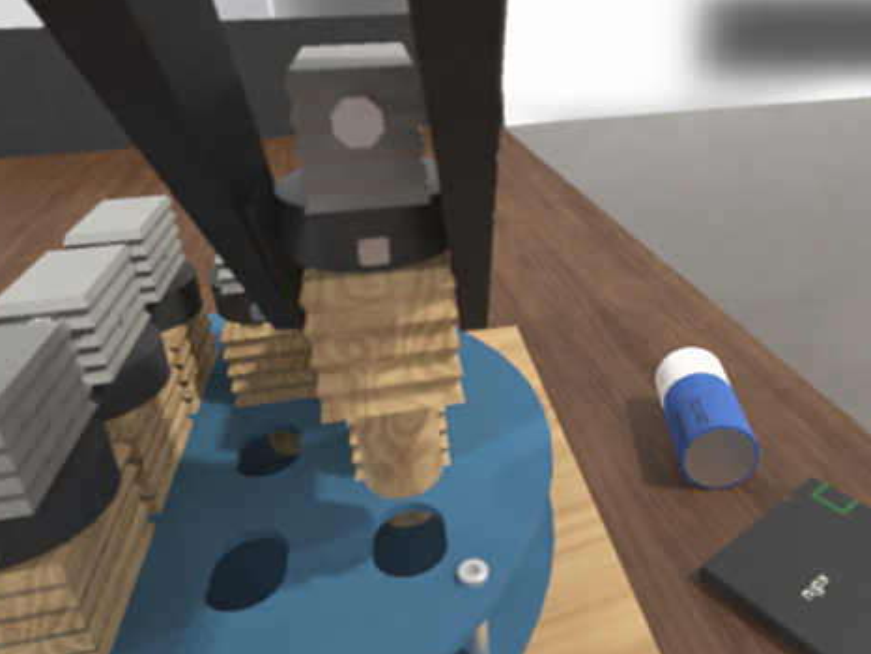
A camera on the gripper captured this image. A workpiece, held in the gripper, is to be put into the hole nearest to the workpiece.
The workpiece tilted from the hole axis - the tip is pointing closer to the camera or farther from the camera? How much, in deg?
0°
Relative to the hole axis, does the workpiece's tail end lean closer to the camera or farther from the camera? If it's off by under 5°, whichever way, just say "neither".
neither
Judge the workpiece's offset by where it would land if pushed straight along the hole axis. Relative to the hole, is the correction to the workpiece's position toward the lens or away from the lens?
Away from the lens
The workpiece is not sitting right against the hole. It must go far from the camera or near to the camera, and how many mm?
Far from the camera, by 3.9 mm.
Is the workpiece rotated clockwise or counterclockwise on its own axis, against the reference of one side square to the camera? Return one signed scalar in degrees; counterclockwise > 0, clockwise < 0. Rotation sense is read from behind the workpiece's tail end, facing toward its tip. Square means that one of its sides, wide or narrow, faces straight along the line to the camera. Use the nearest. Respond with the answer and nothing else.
-1
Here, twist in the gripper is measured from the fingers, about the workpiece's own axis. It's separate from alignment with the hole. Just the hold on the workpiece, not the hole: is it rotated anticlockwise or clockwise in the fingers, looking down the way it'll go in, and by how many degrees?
Anticlockwise, 14°
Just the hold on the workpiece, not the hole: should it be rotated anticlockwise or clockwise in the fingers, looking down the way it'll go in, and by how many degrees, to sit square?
Clockwise, 14°
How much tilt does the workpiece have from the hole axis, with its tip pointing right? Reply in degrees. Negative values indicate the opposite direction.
0
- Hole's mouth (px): (409, 537)
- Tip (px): (403, 464)
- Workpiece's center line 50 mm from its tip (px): (377, 256)
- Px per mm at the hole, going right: 4.3
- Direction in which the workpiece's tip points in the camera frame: [0.02, 0.91, 0.41]
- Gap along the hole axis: 24.9 mm
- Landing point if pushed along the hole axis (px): (413, 548)
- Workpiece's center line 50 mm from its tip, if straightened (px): (377, 255)
